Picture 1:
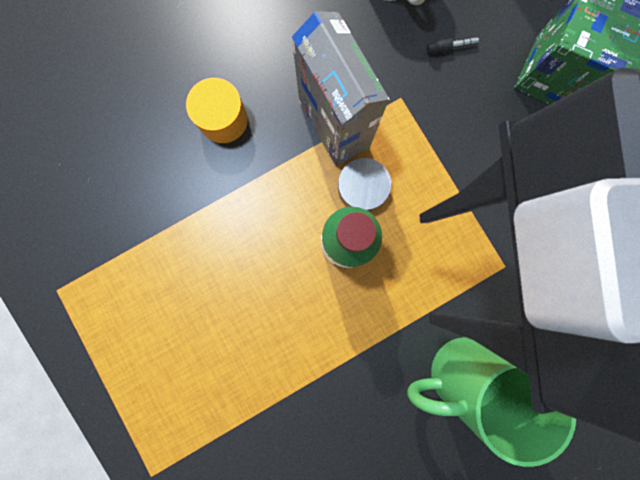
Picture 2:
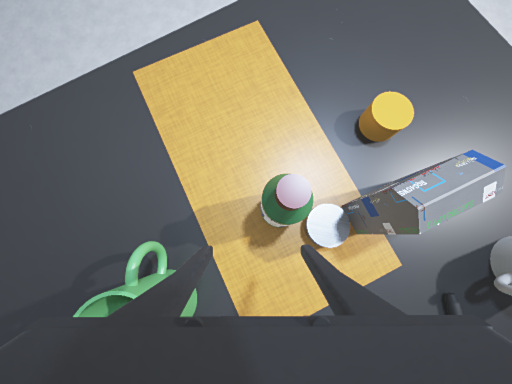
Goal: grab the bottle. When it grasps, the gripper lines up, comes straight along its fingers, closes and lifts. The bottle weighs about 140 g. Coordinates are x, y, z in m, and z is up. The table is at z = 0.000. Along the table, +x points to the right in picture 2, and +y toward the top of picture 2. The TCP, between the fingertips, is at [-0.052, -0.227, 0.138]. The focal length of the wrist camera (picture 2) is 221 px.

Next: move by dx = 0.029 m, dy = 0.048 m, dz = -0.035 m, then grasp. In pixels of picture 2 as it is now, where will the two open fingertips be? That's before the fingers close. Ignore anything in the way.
[256, 191] and [324, 191]

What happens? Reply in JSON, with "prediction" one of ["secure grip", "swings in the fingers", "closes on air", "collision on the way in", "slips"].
{"prediction": "secure grip"}

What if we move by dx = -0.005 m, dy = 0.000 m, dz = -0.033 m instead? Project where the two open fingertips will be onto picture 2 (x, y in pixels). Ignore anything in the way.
[214, 248] and [286, 247]

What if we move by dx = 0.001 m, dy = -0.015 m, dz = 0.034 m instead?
[200, 284] and [315, 283]
